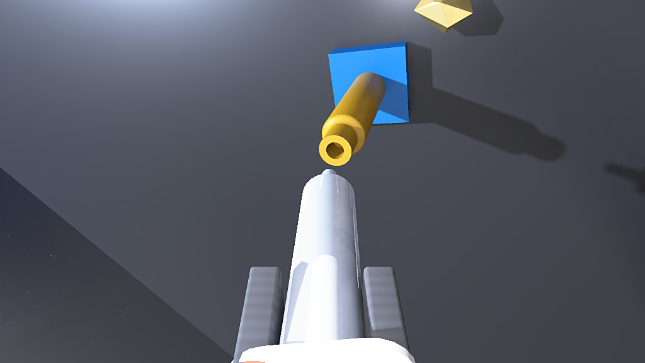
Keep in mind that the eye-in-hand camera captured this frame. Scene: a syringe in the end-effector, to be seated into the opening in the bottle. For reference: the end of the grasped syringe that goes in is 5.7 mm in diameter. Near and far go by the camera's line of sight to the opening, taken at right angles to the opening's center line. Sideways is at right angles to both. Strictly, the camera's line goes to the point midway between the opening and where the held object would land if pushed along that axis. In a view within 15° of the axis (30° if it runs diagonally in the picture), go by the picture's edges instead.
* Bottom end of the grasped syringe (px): (329, 175)
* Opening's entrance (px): (335, 150)
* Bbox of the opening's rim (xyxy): [326, 142, 344, 159]
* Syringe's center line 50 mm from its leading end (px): (325, 285)
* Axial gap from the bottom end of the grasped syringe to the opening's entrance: 20.6 mm
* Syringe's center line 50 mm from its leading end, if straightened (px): (272, 286)
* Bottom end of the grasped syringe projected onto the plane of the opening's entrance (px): (343, 148)
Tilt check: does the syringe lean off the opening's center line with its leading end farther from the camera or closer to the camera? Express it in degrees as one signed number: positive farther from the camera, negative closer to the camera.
+7
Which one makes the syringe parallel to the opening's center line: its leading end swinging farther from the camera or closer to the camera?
Closer
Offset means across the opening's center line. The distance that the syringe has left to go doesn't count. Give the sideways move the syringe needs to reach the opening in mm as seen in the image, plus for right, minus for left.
-2.2 mm
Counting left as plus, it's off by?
-2.2 mm
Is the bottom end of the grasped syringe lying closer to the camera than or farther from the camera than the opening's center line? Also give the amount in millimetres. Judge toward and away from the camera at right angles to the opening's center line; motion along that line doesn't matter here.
Closer, 2.3 mm
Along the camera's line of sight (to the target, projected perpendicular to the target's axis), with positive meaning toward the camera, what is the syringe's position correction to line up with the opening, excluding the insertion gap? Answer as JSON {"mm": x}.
{"mm": -2.3}
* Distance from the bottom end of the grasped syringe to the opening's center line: 3.1 mm
